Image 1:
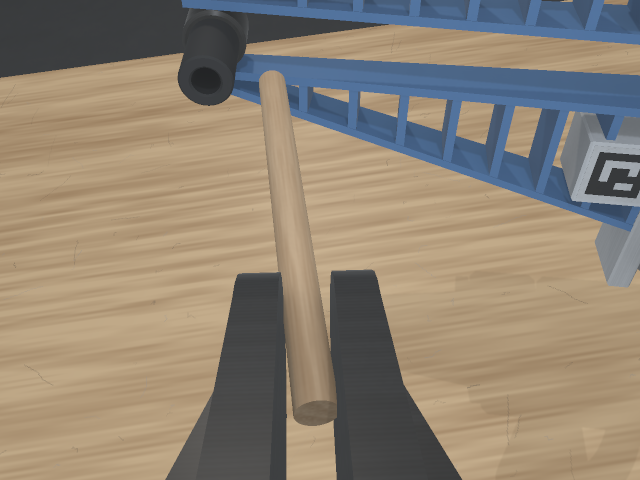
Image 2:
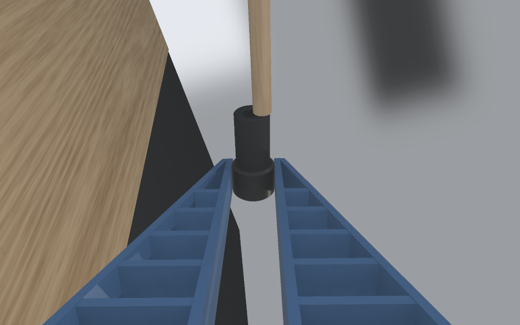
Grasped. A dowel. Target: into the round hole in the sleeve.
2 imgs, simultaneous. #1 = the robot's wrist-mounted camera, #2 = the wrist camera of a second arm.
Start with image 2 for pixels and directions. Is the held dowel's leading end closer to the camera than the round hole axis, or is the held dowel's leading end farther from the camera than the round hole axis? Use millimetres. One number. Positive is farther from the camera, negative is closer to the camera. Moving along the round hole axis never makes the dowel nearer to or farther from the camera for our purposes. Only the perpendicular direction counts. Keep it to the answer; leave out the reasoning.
-13
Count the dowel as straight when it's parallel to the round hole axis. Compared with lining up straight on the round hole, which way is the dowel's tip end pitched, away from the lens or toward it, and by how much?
Away from the lens, 5°
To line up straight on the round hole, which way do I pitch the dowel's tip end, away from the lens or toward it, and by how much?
Toward the lens, 5°
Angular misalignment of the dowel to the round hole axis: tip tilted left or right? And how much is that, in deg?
1 degree right
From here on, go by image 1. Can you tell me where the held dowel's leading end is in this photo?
[272, 82]
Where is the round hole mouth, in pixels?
[205, 82]
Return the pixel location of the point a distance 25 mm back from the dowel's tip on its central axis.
[282, 160]
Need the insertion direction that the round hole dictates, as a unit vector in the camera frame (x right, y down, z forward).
[-0.05, -0.67, 0.74]
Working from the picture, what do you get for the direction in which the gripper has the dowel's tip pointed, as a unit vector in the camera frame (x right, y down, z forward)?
[-0.14, -0.67, 0.73]
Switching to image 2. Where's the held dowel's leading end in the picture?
[262, 111]
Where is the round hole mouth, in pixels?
[251, 111]
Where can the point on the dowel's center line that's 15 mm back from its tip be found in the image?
[260, 57]
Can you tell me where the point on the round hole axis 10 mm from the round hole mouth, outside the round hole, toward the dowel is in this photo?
[250, 80]
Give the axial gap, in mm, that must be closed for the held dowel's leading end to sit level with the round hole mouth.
6 mm
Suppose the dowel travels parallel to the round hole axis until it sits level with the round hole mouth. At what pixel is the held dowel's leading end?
[262, 132]
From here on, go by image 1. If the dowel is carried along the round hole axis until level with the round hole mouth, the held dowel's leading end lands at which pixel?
[272, 67]
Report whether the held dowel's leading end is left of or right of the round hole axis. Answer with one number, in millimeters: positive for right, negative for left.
13
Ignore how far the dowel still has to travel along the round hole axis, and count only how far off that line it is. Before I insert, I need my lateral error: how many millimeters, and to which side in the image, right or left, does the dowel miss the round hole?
13 mm, right
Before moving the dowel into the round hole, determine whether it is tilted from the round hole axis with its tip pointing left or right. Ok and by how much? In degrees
5 degrees left
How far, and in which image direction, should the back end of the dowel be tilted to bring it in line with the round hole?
5° to the left
